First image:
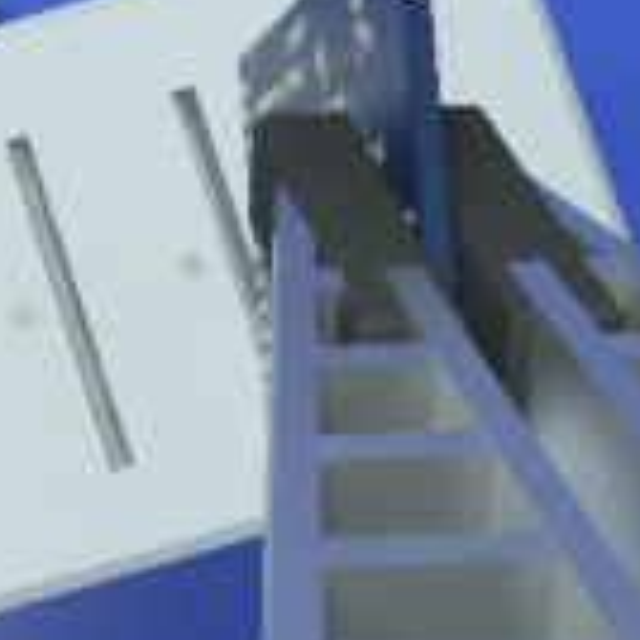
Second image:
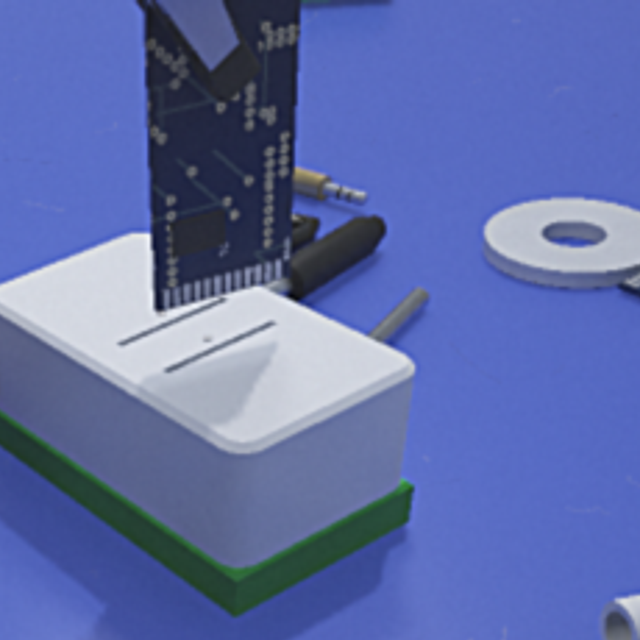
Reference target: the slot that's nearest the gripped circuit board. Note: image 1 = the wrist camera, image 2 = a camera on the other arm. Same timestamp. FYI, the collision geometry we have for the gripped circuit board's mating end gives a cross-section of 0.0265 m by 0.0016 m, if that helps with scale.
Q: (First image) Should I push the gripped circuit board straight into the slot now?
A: Not yet. Roll the gripped circuit board 14.1 degrees counterclockwise, as seen from its rear end. Then guide it straight in.
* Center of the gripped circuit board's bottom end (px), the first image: (262, 237)
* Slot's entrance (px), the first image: (237, 251)
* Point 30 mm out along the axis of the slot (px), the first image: (318, 205)
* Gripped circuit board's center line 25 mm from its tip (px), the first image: (328, 198)
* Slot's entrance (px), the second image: (220, 346)
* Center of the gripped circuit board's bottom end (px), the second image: (222, 294)
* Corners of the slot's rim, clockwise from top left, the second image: (161, 369), (271, 320), (278, 323), (167, 373)
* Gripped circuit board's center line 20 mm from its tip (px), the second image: (222, 183)
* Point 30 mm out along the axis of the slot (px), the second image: (224, 186)
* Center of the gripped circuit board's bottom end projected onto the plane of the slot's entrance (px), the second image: (221, 346)
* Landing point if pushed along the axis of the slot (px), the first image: (237, 251)

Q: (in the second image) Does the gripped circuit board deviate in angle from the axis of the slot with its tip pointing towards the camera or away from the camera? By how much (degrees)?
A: 0.8 degrees towards
